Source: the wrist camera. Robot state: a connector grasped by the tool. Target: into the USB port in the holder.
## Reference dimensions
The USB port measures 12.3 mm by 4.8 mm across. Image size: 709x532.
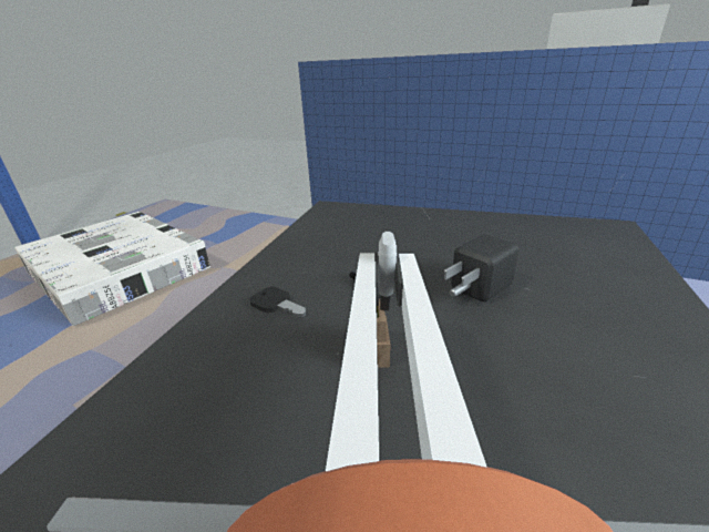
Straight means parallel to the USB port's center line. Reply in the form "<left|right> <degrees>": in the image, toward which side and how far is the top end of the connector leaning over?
right 1.9
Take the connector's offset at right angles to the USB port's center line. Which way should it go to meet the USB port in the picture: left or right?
Left
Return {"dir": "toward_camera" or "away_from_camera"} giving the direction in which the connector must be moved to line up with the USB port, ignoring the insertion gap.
{"dir": "toward_camera"}
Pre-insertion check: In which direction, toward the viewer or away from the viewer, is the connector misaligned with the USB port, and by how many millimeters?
Away from the viewer, 3 mm
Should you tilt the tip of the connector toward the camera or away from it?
toward
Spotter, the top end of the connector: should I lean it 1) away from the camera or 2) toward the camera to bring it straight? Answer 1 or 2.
1
